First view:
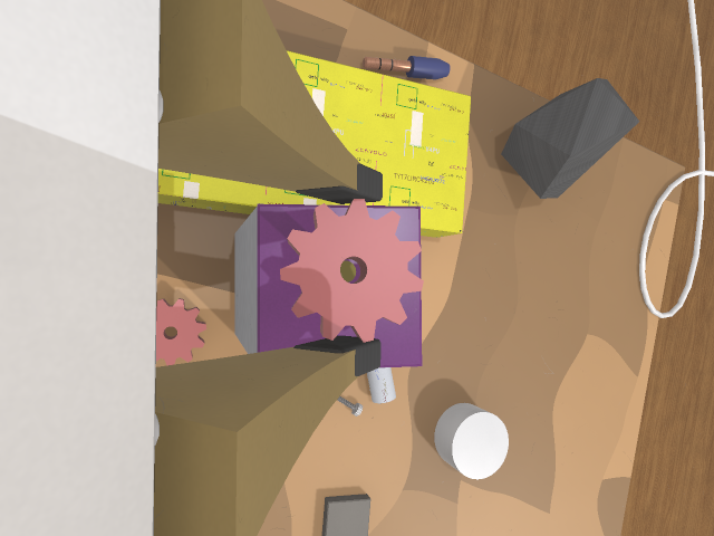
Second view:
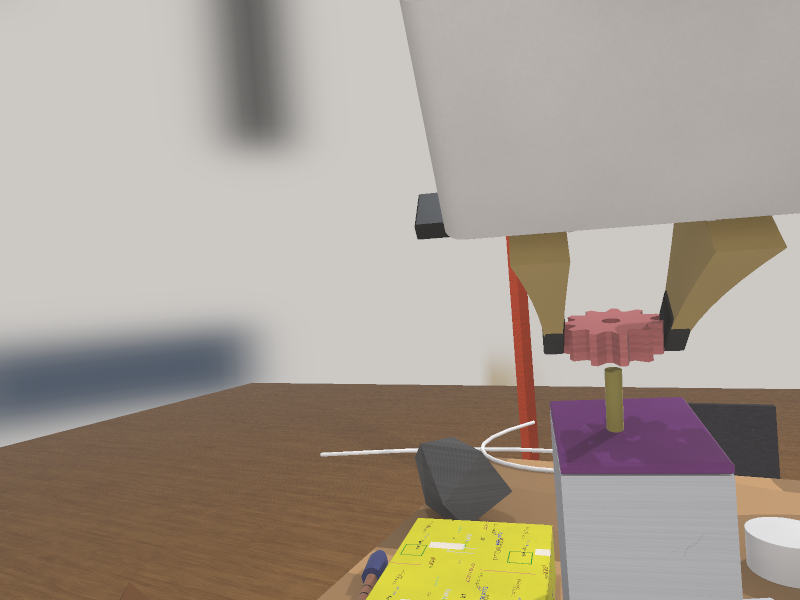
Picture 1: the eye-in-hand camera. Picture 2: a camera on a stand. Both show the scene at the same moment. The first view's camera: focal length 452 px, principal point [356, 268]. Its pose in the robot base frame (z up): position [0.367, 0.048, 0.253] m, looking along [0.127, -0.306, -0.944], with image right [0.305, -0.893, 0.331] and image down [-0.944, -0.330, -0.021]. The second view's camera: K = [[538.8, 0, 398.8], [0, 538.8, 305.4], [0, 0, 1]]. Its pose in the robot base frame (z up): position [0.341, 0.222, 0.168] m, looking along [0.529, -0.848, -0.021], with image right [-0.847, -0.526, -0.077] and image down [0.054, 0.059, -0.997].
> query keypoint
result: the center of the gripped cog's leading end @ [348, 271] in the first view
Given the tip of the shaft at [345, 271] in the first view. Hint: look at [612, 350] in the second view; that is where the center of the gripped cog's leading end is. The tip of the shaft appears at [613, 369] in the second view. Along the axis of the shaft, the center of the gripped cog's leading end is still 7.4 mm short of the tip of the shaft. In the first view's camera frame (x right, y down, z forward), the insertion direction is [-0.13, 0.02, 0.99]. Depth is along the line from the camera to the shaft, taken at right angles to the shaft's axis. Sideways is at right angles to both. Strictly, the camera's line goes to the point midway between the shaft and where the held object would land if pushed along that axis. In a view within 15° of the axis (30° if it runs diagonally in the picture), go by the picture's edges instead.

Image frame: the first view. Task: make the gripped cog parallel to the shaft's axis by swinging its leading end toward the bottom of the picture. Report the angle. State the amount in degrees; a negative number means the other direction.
-1
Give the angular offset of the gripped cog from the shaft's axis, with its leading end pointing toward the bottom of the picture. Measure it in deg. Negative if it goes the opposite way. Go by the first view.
+1
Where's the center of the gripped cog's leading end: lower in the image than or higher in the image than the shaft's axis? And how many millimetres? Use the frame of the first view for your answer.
0.1 mm lower
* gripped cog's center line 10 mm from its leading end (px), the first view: [353, 270]
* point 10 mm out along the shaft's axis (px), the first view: [349, 271]
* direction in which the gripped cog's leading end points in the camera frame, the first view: [-0.13, 0.04, 0.99]
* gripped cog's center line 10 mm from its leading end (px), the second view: [611, 324]
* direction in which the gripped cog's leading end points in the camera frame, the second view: [0.14, 0.97, 0.21]
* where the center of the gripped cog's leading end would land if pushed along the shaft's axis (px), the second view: [613, 369]
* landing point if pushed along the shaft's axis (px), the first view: [345, 271]
